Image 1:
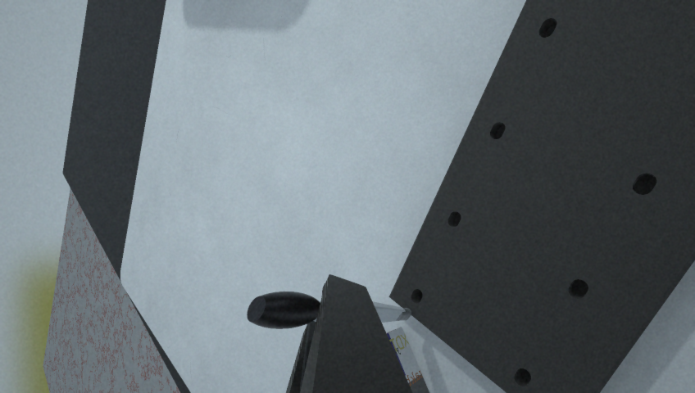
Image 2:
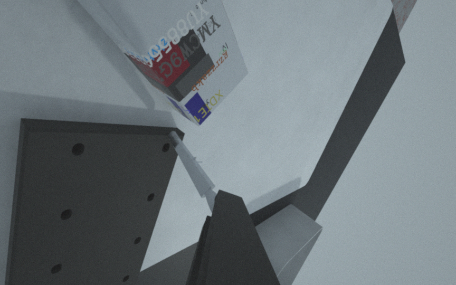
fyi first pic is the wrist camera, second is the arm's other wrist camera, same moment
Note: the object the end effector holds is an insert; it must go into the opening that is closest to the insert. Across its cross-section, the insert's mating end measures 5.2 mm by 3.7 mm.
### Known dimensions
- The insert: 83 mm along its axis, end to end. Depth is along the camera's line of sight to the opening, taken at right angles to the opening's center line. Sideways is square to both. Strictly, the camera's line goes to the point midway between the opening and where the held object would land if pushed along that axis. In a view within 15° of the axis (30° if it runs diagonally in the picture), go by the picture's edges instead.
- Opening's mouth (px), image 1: (416, 296)
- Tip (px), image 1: (406, 314)
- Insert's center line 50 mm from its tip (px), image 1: (338, 311)
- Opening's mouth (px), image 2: (166, 147)
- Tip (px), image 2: (171, 134)
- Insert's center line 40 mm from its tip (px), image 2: (207, 191)
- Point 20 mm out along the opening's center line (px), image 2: (186, 165)
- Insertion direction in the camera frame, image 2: [-0.68, -0.45, 0.57]
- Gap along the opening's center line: 0.9 mm
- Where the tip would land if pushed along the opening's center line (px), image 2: (170, 133)
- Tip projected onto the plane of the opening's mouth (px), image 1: (407, 313)
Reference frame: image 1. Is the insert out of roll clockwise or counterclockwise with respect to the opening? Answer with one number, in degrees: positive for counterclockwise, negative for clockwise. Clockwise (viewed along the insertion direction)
-6
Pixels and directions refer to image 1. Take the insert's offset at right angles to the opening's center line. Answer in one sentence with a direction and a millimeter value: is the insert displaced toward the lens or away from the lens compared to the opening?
It is displaced 7.4 mm away from the lens.
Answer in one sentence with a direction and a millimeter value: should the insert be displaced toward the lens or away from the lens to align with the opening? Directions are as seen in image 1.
It should be displaced 7.4 mm toward the lens.
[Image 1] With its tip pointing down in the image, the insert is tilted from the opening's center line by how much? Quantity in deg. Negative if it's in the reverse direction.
9
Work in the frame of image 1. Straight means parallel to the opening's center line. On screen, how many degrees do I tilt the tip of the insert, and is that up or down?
9°, up
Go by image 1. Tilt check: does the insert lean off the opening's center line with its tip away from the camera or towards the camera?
Away
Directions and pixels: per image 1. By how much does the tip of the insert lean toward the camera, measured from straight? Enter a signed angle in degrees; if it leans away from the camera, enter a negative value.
-14°
